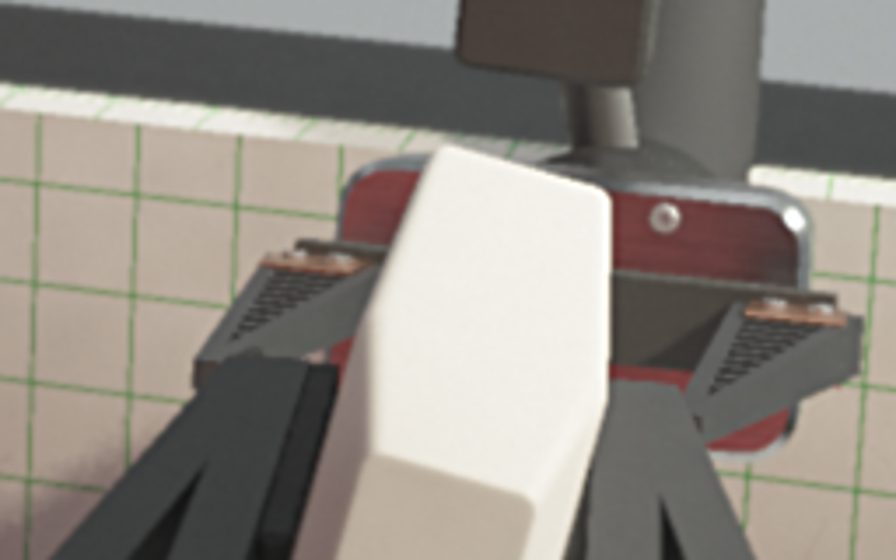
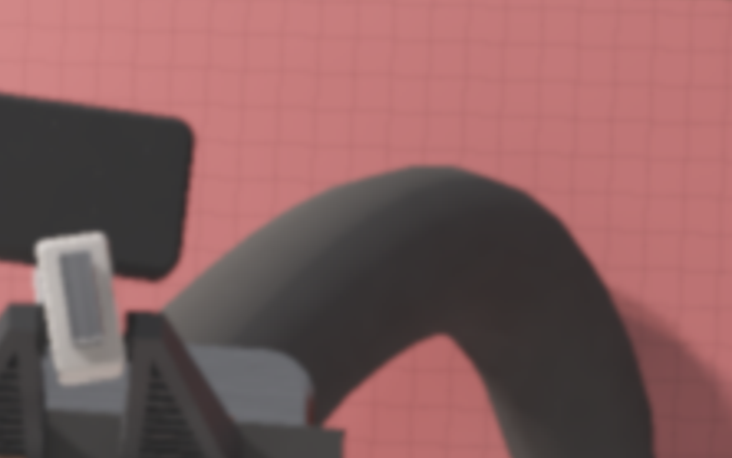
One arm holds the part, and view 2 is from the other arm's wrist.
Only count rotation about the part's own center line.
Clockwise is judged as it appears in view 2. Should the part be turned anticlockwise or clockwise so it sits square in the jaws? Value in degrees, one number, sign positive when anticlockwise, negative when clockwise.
-12
